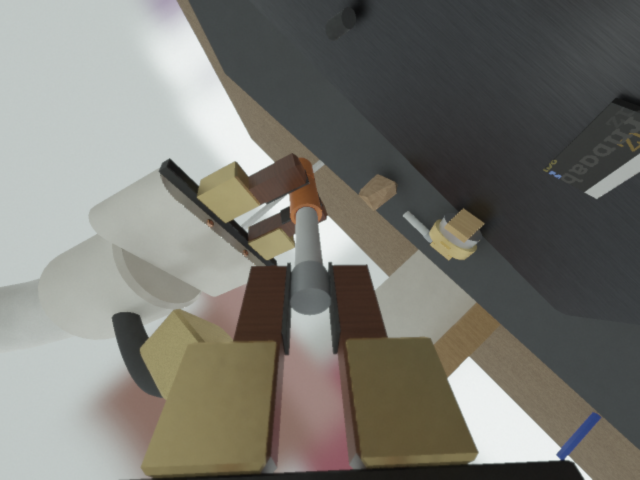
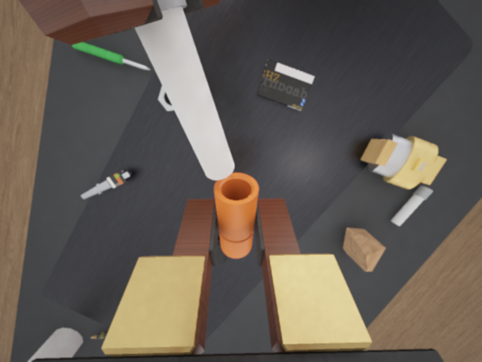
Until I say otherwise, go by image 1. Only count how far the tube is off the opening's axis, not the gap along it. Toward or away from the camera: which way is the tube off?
Toward the camera

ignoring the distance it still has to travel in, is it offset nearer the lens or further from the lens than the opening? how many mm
nearer the lens, 6.5 mm

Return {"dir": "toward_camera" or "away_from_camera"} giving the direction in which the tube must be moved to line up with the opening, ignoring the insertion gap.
{"dir": "away_from_camera"}

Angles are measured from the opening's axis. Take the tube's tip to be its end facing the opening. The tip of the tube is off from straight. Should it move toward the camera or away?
toward

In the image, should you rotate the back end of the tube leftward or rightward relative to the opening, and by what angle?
Rightward, 3°
